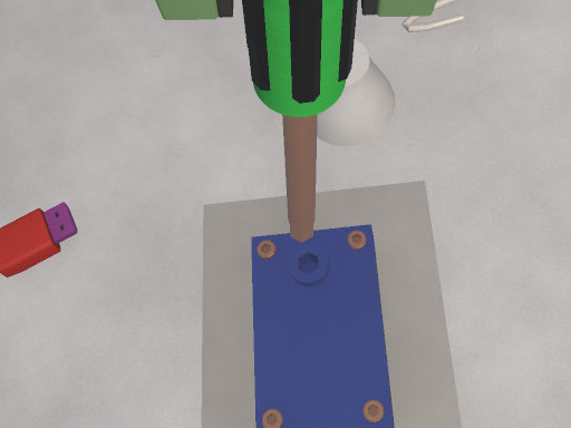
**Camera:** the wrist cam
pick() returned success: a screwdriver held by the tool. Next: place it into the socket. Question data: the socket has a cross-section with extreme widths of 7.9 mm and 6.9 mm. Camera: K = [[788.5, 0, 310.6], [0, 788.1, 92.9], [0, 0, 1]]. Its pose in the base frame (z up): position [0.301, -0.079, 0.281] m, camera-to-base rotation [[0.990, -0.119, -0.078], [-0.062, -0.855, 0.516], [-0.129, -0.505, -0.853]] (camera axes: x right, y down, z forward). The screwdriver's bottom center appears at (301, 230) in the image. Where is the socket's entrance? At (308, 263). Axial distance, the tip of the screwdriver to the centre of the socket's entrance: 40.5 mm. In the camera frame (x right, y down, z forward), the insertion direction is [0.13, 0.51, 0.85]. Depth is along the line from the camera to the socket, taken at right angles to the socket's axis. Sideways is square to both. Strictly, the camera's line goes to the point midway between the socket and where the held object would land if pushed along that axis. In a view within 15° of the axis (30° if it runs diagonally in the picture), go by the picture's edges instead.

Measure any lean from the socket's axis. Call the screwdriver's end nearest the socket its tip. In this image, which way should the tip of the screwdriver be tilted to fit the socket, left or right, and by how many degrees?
Right, 7 degrees
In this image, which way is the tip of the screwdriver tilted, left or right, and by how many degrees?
Left, 7 degrees
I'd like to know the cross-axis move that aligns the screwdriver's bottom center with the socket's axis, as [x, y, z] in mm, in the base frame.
[-3.2, 4.1, 0.0]
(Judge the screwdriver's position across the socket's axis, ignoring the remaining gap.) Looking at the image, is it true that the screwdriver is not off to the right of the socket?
No
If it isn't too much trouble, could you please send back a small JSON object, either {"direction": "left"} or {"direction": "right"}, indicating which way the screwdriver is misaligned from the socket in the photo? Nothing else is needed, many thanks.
{"direction": "right"}
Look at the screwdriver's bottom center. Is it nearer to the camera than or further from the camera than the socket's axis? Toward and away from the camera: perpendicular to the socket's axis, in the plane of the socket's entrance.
nearer
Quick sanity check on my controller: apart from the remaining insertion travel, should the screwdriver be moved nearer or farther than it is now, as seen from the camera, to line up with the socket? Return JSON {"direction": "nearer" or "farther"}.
{"direction": "farther"}
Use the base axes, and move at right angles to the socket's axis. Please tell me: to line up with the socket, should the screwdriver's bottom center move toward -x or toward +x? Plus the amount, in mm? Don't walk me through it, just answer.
3.2 mm -x
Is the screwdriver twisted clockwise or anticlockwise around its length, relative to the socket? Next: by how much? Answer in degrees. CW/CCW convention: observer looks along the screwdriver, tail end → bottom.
2° clockwise
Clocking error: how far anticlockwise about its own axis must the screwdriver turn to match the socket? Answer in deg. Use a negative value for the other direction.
2
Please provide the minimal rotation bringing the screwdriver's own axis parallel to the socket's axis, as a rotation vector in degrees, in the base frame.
[0, -8, 0]
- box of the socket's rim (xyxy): [297, 252, 318, 273]
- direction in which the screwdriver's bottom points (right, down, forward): [0.00, 0.52, 0.86]
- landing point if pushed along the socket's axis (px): (318, 274)
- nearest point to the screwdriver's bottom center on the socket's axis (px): (290, 218)
